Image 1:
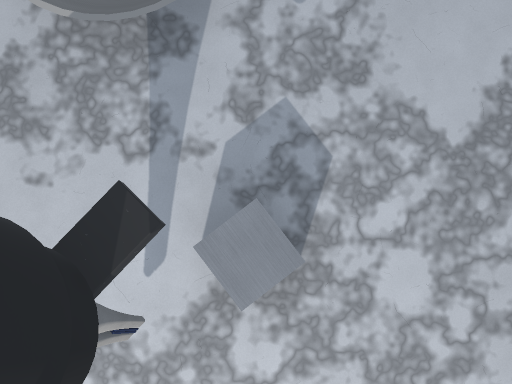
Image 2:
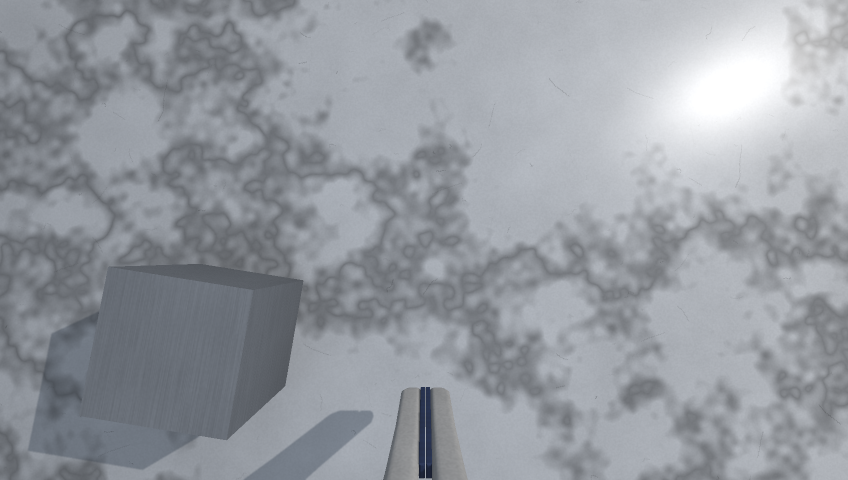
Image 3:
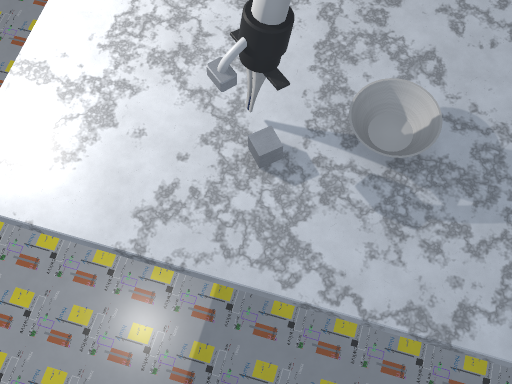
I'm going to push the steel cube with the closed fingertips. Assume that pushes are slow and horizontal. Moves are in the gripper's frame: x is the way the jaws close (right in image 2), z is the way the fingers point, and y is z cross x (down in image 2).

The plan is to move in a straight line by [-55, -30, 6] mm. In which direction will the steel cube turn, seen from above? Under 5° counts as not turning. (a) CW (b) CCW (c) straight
b
